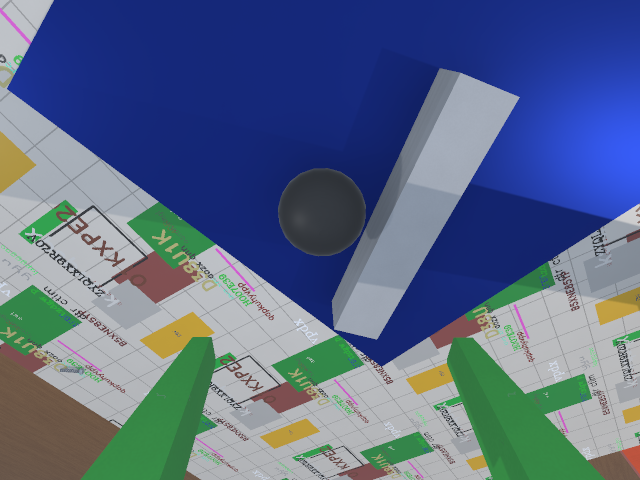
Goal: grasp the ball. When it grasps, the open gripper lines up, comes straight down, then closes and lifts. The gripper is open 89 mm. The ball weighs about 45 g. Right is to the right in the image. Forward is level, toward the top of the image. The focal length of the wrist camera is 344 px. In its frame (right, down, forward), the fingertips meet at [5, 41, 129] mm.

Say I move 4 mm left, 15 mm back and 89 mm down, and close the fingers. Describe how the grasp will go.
It slips out as the fingers close.

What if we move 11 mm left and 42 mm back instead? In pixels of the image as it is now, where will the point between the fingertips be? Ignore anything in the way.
[306, 417]

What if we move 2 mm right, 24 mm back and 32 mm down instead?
[332, 331]

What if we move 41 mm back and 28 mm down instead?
[328, 363]

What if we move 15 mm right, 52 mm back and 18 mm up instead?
[369, 471]
